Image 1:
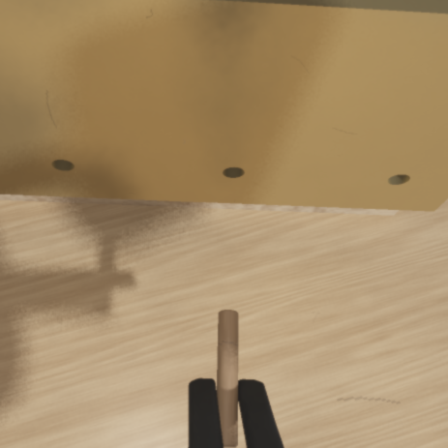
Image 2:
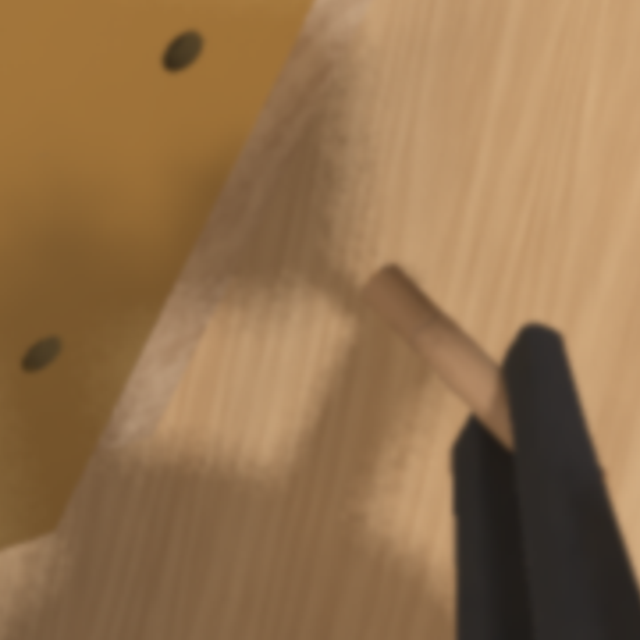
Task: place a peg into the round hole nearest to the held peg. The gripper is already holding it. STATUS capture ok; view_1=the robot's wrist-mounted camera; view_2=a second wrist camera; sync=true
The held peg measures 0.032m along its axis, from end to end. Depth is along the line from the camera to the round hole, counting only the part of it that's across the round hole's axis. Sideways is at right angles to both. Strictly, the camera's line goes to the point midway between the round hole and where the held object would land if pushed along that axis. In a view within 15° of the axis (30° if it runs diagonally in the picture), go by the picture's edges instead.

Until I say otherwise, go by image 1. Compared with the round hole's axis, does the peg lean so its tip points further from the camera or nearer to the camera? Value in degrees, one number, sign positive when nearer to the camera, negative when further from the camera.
0

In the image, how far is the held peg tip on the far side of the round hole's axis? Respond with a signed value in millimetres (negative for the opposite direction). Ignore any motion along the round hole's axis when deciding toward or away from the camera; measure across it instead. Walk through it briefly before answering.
Image 1: tip at x=228, y=311, round hole at x=233, y=172
Image 2: tip at x=378, y=280, round hole at x=183, y=51
Let g be the gap along the axis, d the offset away from image 1's camera, and s the offset to the right in image 1
s ≈ -2.1 mm
In image 1 it looks 35.9 mm out along the axis: 0.87 g + 0.49 d = 35.9
In image 2 it looks 3.8 mm across the axis (down is positive): -0.6 d - 0.8 s = 3.8
Solving: g = 43.3 mm, d = -3.5 mm
So: -3.5

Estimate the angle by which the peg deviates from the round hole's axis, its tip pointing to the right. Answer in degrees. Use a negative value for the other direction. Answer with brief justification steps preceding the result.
Tip at x=228, y=311
30 mm back along its center line: x=226, y=436
If it were straight, that would be at x=230, y=436
The difference has a component of 3.5 px to the left
At about 4.26 px/mm, that's 3.5 / 4.26 = 0.8 mm
Its rear end leans asin(0.8 / 30) = 2° that way, so its tip points to the right
So: 2

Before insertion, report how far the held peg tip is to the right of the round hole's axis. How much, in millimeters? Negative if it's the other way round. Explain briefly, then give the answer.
Tip at x=228, y=311, round hole at x=233, y=172
Gap along the axis ≈ 43.2 mm
Pushed straight in, it lands at x=226, y=166
Its miss has a component of 7.2 px to the left
Scale that way ≈ 3.4 px/mm
Offset = 7.2 / 3.4 = 2.1 mm
So: -2.1

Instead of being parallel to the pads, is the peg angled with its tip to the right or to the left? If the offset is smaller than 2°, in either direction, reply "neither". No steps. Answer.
neither

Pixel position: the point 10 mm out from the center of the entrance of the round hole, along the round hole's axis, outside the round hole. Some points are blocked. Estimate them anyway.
x=234, y=202

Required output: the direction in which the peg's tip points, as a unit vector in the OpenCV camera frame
[0.04, -0.91, 0.42]

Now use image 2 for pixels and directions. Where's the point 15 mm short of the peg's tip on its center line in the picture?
x=471, y=373

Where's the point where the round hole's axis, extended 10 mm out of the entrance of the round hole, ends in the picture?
x=229, y=94

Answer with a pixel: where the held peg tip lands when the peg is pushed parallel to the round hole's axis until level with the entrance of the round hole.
x=156, y=68

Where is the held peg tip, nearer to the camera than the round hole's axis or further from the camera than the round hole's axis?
nearer

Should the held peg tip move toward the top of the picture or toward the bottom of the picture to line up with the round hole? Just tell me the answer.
up
